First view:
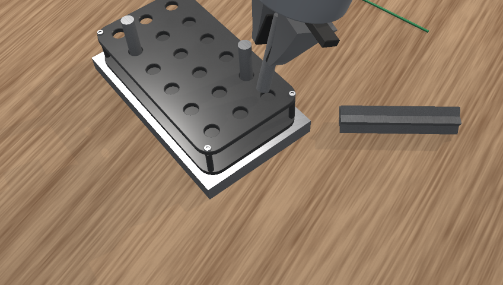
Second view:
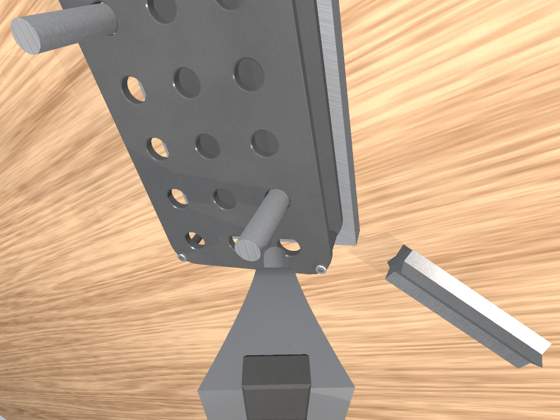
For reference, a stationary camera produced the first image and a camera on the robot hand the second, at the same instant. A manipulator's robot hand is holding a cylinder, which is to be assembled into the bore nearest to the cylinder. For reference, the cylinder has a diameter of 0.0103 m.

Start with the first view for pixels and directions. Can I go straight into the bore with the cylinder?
No. Swing the cylinder's back end 13.8° to the left and 20.0° toward the viewer, pivoting on its leading end. Move the cylinder 3.8 mm to the right and 1.3 mm away from the viewer. Then slide it straight in.
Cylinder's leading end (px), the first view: [262, 89]
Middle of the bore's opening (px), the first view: [267, 95]
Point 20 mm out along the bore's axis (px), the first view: [267, 77]
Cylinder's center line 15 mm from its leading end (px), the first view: [267, 72]
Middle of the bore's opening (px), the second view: [288, 247]
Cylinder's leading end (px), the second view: [274, 256]
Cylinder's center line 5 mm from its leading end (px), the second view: [275, 262]
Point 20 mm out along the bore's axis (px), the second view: [274, 276]
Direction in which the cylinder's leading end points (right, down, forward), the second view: [-0.05, -0.43, 0.90]
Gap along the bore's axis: 8.3 mm
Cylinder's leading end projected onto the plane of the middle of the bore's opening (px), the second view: [280, 244]
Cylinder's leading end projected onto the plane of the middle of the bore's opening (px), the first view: [262, 96]
